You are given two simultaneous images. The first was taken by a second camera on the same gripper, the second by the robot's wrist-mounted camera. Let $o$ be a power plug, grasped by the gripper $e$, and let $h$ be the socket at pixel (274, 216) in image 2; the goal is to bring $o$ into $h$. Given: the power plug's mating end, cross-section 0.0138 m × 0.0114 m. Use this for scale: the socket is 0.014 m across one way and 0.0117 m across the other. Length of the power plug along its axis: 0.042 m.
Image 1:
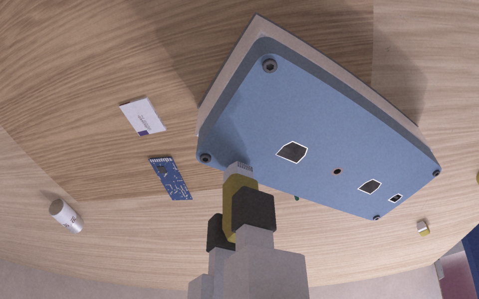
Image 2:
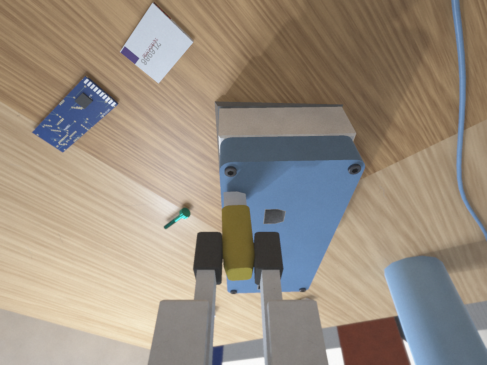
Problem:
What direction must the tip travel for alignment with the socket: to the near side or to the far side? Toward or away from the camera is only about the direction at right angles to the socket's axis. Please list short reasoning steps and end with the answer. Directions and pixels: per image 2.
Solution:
Image 2: tip at (234, 199), socket at (274, 216)
Image 1: tip at (239, 170), socket at (293, 152)
Let g be the gap along the axis, d the offset away from image 2's camera, and s the offset to the right in image 2
s ≈ -21.3 mm
In image 2 it looks -11.6 mm out along the axis: 0.81 g + 0.58 d + 0.05 s = -11.6
In image 1 it looks -30.2 mm across the axis (right is positive): 0.76 d + 0.65 s = -30.2
Solving: g = 2.4 mm, d = -21.5 mm
So: Far side

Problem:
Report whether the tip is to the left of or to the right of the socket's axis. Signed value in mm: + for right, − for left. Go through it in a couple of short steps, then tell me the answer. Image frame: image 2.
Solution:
Tip at (234, 199), socket at (274, 216)
Gap along the axis ≈ 2.4 mm
Pushed straight in, it lands at (234, 196)
Its miss has a component of 37.7 px left
Scale that way ≈ 1.77 px/mm
Offset = 37.7 / 1.77 = 21.3 mm
So: -21.3

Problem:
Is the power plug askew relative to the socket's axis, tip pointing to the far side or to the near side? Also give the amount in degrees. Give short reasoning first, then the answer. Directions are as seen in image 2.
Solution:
Tip at (234, 199)
30 mm back along its center line: (238, 250)
If it were straight, that would be at (236, 250)
The difference has a component of 0.2 px to the far side
At about 1.12 px/mm, that's 0.2 / 1.12 = 0.2 mm
Its rear end leans asin(0.2 / 30) = 0° that way
So: 0°

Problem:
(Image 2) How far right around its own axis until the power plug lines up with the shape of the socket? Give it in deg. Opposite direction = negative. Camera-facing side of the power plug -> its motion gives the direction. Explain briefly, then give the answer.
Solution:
Across its tip, its midline runs from (223, 200) to (245, 199)
Matched to the socket, that would run from (223, 200) to (245, 199)
So it's rolled about 0°
So: 0

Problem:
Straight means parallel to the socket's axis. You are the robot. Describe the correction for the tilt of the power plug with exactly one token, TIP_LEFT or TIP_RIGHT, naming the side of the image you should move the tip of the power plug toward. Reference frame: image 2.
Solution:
TIP_RIGHT
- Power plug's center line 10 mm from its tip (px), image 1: (240, 184)
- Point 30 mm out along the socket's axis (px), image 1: (303, 198)
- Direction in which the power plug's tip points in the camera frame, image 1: [-0.03, -0.69, 0.73]
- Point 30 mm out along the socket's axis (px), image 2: (281, 263)
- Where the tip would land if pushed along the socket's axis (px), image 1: (239, 166)
